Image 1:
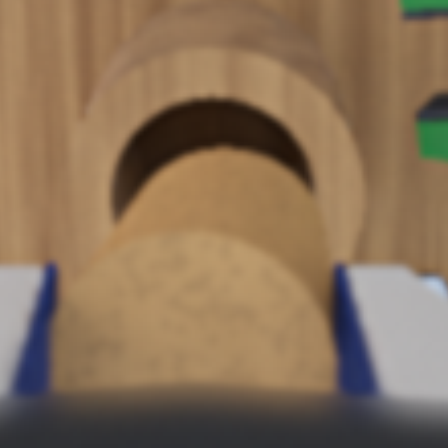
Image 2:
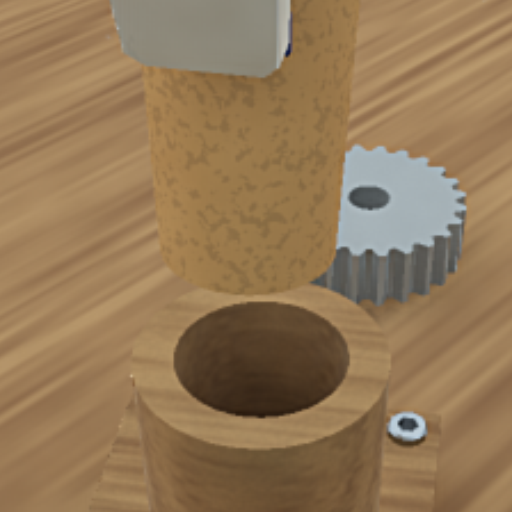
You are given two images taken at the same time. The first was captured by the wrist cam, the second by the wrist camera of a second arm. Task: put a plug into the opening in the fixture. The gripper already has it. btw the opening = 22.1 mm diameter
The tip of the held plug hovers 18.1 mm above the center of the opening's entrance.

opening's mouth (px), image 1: x=212, y=198
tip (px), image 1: x=226, y=250
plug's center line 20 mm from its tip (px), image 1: x=209, y=306
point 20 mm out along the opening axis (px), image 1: x=209, y=246
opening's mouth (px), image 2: x=261, y=356
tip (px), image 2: x=248, y=244
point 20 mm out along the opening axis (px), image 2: x=258, y=223
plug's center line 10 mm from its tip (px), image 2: x=248, y=165
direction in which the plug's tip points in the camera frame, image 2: [-0.05, 0.75, 0.66]
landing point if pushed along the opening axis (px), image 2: x=252, y=364
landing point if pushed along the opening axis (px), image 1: x=227, y=206
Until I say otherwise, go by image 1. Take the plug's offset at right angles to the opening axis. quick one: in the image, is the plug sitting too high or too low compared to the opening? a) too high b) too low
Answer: b
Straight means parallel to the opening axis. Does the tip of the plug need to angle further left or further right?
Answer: Further left
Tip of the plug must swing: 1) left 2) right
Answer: 1
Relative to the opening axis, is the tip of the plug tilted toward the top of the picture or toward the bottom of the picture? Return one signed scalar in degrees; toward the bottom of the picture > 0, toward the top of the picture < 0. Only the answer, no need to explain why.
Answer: 1
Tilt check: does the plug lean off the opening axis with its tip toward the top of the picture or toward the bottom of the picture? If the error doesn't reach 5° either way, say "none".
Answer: none
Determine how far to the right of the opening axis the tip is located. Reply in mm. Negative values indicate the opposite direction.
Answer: 1.6
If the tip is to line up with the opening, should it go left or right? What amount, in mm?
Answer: 1.6 mm left
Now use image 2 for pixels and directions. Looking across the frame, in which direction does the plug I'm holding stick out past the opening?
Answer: To the left.
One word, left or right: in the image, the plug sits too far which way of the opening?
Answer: left
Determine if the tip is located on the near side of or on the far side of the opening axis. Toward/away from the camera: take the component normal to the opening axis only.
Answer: near side
